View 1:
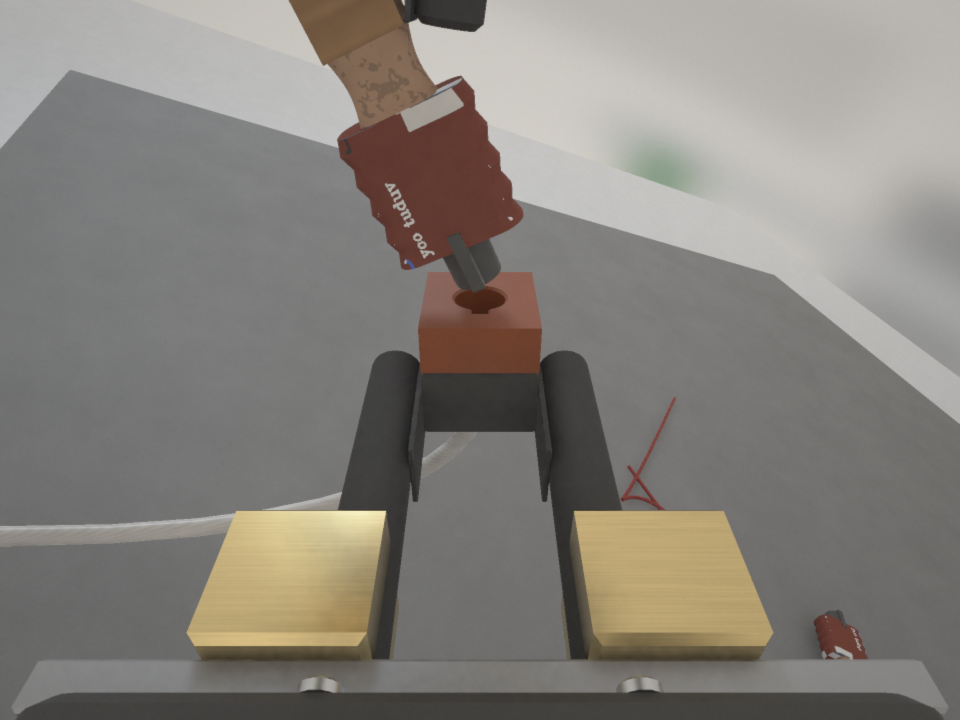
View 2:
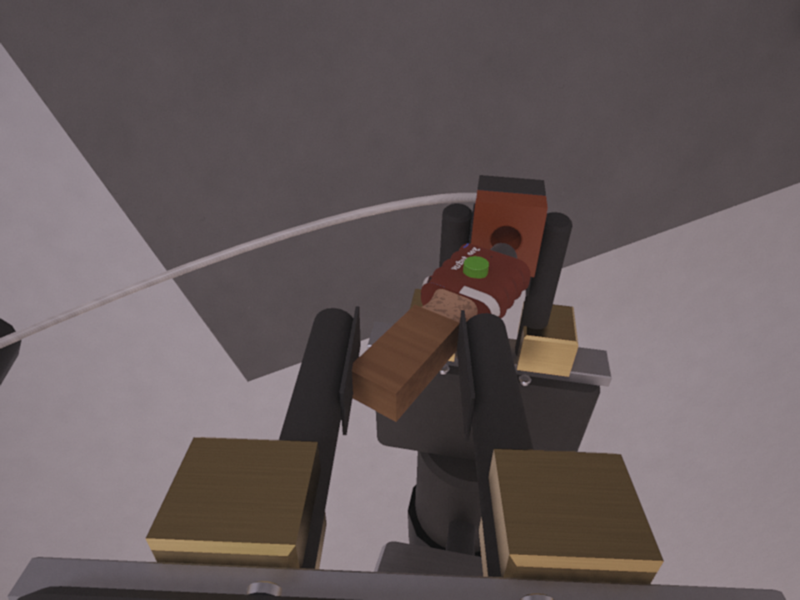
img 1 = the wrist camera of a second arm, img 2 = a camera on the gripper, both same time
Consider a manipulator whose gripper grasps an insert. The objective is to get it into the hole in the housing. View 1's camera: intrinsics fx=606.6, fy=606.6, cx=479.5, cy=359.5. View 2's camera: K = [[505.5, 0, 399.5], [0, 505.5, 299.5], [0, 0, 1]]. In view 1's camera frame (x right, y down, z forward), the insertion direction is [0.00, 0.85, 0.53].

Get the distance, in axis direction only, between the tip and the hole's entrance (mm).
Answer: 5.5 mm
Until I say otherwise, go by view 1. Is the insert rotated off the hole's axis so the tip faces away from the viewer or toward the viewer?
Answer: Away
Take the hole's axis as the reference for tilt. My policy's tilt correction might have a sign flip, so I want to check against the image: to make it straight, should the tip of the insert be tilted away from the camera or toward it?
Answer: The tip should be tilted toward the camera.
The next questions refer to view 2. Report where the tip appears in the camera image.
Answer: (504, 255)
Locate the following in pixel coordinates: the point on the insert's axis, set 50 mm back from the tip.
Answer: (420, 344)
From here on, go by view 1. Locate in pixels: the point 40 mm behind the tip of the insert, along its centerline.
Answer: (374, 57)
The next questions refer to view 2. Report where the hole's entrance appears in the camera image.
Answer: (505, 240)
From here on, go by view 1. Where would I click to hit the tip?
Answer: (479, 276)
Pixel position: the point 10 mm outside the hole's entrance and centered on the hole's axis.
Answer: (480, 248)
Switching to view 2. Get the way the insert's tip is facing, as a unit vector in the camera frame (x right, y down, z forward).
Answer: [0.56, -0.50, 0.66]
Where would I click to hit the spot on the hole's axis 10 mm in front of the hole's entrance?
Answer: (505, 256)
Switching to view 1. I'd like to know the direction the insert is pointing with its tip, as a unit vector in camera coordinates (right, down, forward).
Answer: [0.40, 0.76, 0.51]
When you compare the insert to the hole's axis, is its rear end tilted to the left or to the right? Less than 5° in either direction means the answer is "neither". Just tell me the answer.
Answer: Left
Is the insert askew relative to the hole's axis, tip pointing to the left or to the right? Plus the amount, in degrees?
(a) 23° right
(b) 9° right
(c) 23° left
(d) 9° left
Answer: a
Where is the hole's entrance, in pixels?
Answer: (480, 297)
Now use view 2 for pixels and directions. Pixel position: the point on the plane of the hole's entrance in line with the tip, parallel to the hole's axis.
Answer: (504, 247)
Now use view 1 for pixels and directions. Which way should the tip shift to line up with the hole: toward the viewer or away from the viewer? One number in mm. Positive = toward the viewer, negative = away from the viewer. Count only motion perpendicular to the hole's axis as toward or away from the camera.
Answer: -2.4
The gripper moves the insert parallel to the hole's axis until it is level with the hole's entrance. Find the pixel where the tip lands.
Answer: (479, 303)
